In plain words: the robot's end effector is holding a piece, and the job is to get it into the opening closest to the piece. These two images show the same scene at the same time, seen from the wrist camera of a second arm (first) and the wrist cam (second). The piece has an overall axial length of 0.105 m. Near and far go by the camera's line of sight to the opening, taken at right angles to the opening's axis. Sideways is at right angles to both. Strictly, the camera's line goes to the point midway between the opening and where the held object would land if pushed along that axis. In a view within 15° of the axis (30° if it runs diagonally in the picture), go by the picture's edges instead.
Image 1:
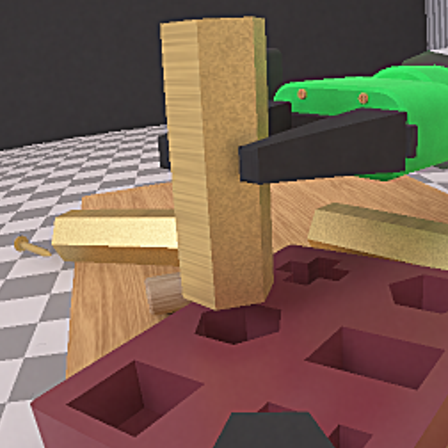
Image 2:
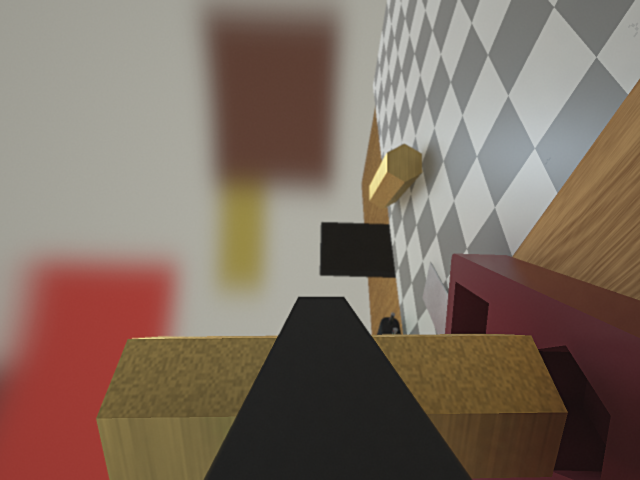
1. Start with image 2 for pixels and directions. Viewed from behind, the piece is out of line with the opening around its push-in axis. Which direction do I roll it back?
Counterclockwise

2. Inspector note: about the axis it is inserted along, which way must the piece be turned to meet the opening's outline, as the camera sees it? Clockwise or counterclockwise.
counterclockwise

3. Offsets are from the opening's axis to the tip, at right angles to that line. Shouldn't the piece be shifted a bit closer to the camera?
No

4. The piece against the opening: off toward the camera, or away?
toward the camera

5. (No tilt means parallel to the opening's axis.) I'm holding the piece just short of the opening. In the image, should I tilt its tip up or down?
Down

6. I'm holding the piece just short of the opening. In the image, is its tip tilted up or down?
Up
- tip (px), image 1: (229, 289)
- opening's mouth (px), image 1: (239, 321)
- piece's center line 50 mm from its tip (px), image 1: (221, 167)
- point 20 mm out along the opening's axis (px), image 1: (234, 276)
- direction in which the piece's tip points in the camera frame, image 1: [0.03, 0.89, 0.46]
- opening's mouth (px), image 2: (556, 409)
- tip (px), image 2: (519, 395)
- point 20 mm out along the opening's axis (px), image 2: (487, 407)
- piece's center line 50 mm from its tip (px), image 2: (340, 397)
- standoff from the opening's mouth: 12.4 mm
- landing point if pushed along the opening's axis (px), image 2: (563, 396)
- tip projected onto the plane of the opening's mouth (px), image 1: (231, 317)
